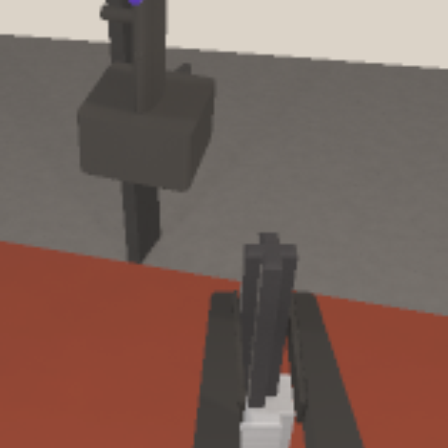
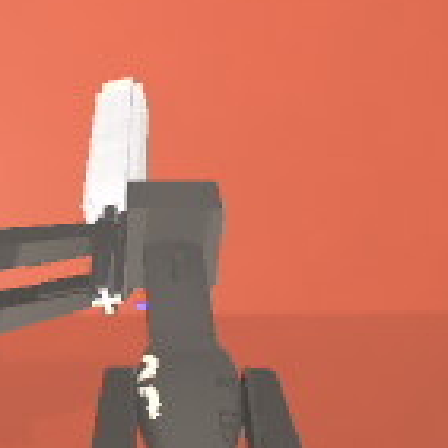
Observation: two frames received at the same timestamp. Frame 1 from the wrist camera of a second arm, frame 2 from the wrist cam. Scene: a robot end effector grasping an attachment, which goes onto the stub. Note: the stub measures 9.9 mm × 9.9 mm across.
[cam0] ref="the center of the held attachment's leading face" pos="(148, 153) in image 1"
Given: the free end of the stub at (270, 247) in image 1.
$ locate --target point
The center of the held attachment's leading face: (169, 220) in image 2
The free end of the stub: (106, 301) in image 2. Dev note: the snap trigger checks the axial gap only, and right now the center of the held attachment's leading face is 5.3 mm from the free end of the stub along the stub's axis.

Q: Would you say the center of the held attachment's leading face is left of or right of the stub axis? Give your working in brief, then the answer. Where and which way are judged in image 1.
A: Leading end at (148, 153), stub at (270, 247)
Gap along the axis ≈ 5.3 mm
Pushed straight on, it lands at (149, 174)
Its miss has a component of 122.8 px left
Scale that way ≈ 5.06 px/mm
Offset = 122.8 / 5.06 = 24.3 mm
Final answer: left

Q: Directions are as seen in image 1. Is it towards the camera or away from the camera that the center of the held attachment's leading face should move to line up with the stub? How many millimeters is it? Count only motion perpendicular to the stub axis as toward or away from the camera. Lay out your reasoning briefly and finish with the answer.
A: Image 1: leading end at (148, 153), stub at (270, 247)
Image 2: leading end at (169, 220), stub at (106, 301)
Let g be the gap along the axis, d the offset away from image 1's camera, and s the offset to the right in image 1
s ≈ -24.3 mm
In image 1 it looks 16.2 mm out along the axis: 0.74 g + 0.67 d + 0.08 s = 16.2
In image 2 it looks 13.9 mm across the axis (right is positive): 0.96 d + 0.27 s = 13.9
Solving: g = 5.2 mm, d = 21.3 mm
Final answer: 21.3 mm towards

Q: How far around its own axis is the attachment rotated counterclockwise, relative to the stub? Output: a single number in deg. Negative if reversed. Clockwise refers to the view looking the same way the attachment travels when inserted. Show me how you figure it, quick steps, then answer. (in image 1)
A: Across its leading end, its midline runs from (97, 143) to (200, 162)
Matched to the stub, that would run from (94, 151) to (202, 155)
So it's rolled about 14° clockwise
Final answer: -14

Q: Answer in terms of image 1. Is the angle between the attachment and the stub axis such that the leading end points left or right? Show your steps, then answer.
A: Leading end at (148, 153)
20 mm back along its center line: (149, 59)
If it were straight, that would be at (144, 61)
The difference has a component of 5.0 px right
At about 5.46 px/mm, that's 5.0 / 5.46 = 0.9 mm
Its back end leans asin(0.9 / 20) = 3° that way, so its leading end points left
Final answer: left

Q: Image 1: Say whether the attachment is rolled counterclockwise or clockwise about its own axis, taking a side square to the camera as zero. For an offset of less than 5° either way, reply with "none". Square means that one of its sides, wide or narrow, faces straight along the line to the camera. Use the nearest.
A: clockwise

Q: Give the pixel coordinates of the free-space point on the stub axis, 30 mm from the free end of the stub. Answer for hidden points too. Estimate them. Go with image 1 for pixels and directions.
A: (286, 105)

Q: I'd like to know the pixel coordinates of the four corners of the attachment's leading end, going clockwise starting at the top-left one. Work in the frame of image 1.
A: (113, 116), (213, 134), (187, 194), (78, 173)

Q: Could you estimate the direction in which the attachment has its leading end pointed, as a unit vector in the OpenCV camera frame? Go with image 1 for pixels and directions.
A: [-0.05, 0.70, 0.71]

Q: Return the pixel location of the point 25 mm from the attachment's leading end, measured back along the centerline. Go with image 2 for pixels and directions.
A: (176, 281)

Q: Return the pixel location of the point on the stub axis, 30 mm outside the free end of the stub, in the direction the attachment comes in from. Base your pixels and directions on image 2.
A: (100, 372)

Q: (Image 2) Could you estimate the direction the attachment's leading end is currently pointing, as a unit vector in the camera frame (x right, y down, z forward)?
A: [0.00, -0.68, 0.73]

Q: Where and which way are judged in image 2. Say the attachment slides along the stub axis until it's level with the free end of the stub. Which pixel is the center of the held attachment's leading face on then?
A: (169, 209)

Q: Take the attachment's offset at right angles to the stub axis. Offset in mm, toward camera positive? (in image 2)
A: 28.2 mm

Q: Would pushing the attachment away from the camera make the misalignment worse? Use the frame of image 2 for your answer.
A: No
